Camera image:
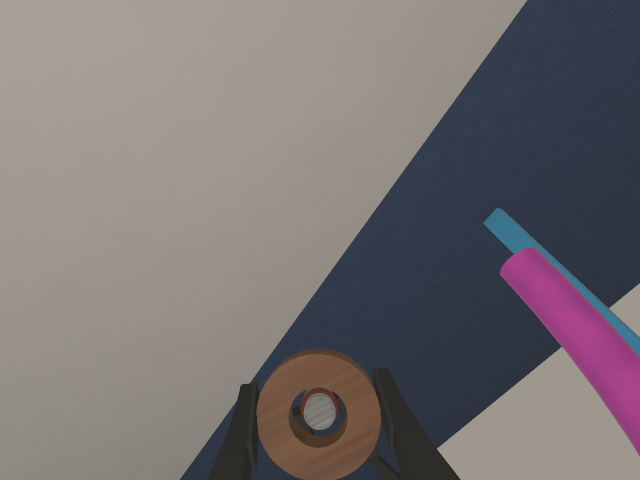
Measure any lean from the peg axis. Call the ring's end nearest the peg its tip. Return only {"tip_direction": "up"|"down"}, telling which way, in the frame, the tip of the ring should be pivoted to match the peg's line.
{"tip_direction": "down"}
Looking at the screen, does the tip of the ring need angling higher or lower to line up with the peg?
Lower
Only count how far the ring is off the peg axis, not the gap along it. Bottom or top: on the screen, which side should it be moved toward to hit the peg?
bottom
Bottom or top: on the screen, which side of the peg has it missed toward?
top
